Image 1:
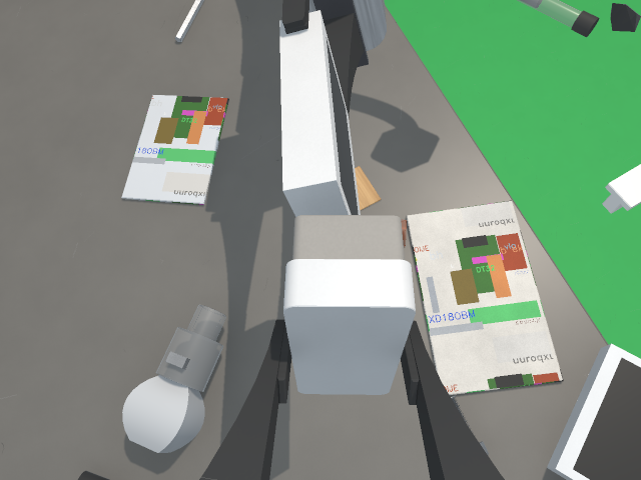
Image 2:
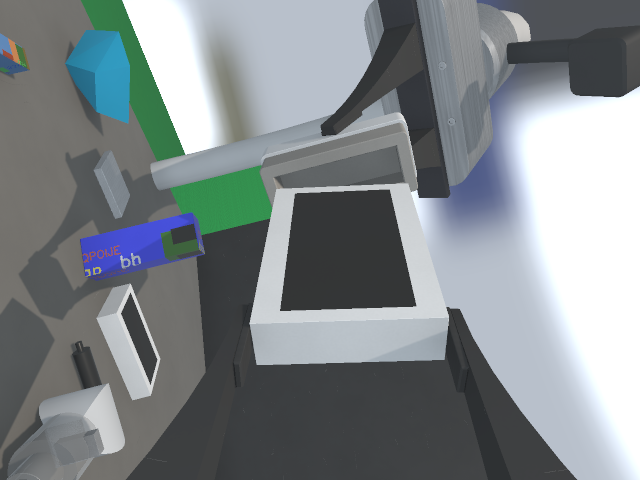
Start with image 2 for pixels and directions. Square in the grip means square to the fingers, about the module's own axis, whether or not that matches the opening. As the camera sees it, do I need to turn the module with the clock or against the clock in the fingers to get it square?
with
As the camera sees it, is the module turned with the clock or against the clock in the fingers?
against
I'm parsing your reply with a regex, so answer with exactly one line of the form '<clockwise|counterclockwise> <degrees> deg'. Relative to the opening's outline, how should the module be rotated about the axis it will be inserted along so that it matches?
counterclockwise 13 deg
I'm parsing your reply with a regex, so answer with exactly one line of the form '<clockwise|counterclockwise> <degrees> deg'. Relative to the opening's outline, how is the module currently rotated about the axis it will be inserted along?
clockwise 13 deg
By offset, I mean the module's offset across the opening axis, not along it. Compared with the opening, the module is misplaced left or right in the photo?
Right
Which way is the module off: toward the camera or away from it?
Away from the camera, 4.5 mm.
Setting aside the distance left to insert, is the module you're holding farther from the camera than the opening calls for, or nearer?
Farther
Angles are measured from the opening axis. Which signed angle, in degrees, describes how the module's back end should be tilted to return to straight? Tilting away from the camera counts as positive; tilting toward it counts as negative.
-4°
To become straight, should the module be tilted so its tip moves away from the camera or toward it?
It should be tilted so its tip moves away from the camera.
